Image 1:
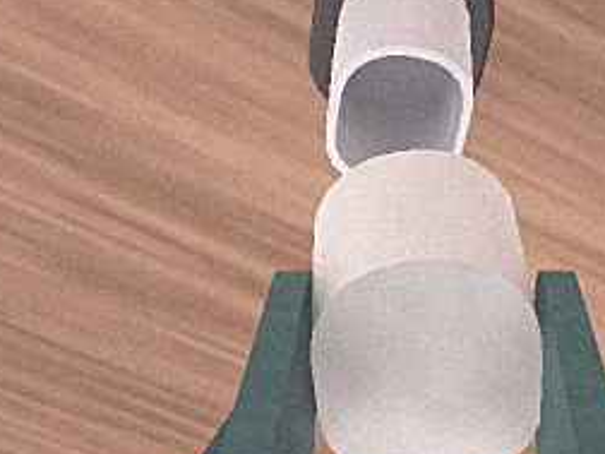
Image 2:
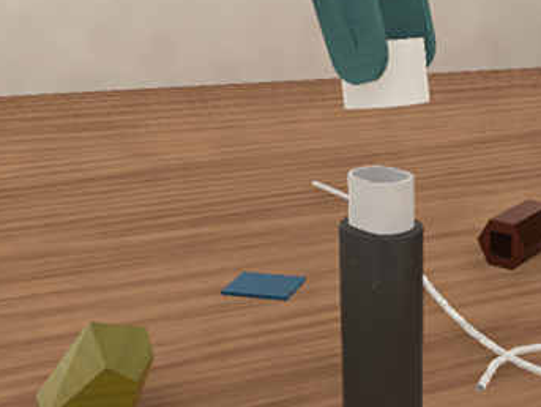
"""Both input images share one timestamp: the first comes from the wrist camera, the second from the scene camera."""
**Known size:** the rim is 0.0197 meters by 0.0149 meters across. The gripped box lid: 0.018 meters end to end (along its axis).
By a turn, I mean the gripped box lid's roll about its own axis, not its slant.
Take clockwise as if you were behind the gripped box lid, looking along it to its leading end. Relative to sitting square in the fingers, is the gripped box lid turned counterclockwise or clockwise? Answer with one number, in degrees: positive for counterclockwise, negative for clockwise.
4
